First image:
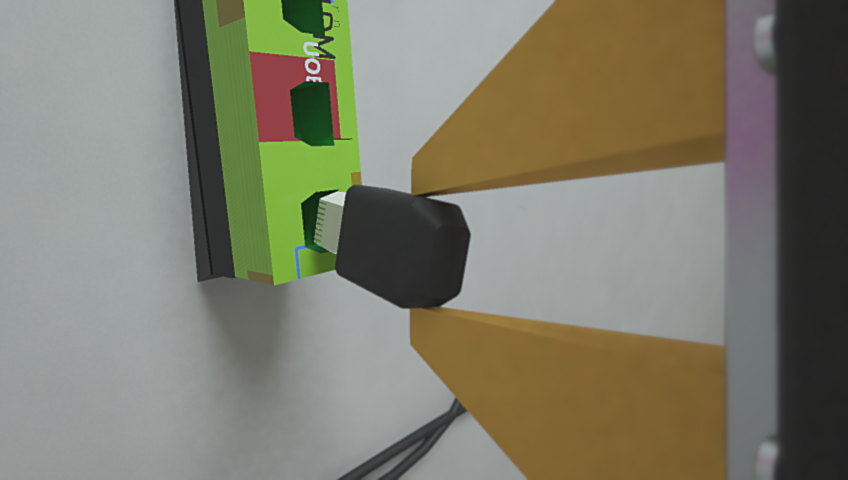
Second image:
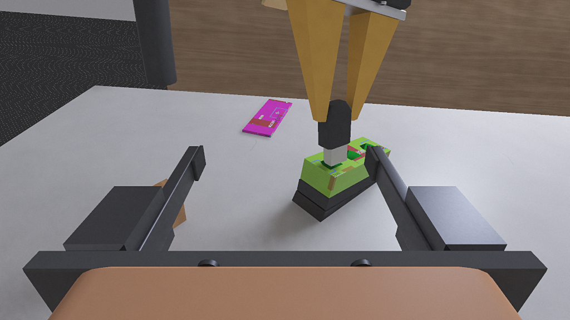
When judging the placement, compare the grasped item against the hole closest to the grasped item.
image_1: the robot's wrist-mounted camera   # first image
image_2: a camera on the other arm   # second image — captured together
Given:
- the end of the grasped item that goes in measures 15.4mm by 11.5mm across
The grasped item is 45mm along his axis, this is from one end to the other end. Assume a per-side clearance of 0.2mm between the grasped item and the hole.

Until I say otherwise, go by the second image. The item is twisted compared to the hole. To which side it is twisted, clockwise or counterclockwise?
Clockwise

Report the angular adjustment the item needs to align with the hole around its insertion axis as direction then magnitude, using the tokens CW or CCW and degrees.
CCW 11

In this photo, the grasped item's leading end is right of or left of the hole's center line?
right

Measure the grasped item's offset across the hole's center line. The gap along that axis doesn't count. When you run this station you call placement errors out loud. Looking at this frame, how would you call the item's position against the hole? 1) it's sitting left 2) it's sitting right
2

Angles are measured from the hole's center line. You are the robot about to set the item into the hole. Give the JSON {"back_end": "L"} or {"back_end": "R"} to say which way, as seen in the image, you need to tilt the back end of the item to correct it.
{"back_end": "R"}

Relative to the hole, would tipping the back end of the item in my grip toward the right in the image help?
Yes

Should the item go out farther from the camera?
Yes
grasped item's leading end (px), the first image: [336, 221]
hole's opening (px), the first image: [322, 222]
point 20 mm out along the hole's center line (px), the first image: [375, 225]
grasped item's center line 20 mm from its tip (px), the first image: [378, 237]
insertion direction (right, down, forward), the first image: [-0.74, -0.06, 0.67]
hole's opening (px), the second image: [330, 163]
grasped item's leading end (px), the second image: [333, 160]
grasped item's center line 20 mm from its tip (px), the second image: [334, 136]
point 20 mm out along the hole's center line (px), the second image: [337, 139]
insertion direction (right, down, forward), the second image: [-0.15, 0.85, 0.50]
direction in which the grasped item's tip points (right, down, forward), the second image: [0.06, 0.89, 0.45]
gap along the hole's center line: 3 mm
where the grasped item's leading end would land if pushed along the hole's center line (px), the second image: [332, 164]
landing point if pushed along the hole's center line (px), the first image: [328, 221]

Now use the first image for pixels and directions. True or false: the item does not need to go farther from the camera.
True

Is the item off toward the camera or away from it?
away
